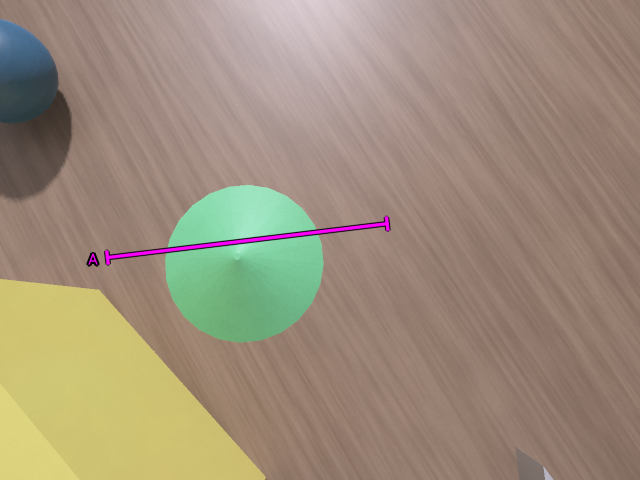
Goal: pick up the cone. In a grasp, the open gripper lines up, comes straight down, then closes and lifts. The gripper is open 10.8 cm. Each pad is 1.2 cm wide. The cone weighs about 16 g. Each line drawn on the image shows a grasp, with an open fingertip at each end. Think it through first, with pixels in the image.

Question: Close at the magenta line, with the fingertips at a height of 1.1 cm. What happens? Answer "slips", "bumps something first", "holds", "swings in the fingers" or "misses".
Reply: Open fingertips: (107, 257) and (387, 223)
Way in: clear.
The fingers overlap it by 0.6 cm from their tips.
They meet a corner or a slope.
That's too steep for friction to hold.
Answer: slips
